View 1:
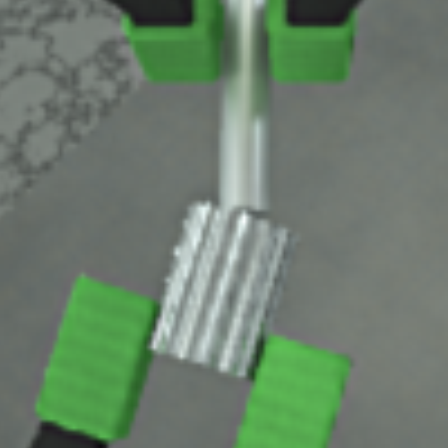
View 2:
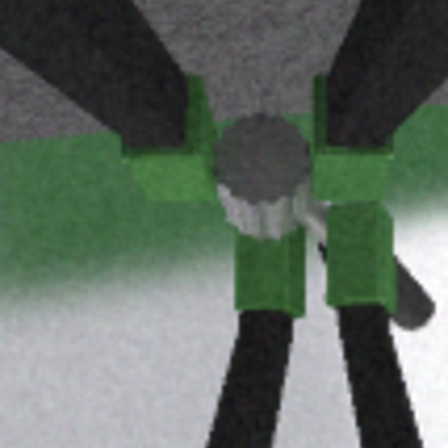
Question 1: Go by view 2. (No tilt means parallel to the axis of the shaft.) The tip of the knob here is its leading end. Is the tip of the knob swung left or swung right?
It's swung left.
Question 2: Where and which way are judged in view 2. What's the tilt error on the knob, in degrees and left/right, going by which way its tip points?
16.3° left
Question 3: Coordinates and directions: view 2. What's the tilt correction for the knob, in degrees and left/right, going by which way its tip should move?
16.3° right
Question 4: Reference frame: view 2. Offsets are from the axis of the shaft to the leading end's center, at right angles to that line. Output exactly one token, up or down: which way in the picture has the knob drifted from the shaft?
down
